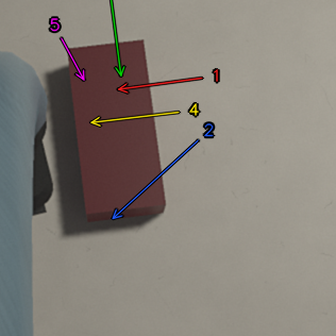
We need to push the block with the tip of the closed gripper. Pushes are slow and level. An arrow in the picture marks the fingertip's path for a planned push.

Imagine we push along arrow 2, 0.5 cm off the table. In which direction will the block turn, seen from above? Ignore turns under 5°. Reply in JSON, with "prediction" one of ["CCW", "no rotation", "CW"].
{"prediction": "CW"}
